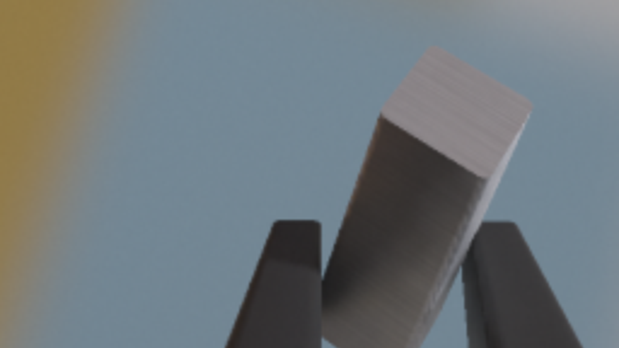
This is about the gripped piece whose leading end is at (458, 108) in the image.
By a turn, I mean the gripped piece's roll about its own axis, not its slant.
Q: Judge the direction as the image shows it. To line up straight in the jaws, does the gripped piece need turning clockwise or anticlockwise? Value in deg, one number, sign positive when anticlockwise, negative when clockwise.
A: 31
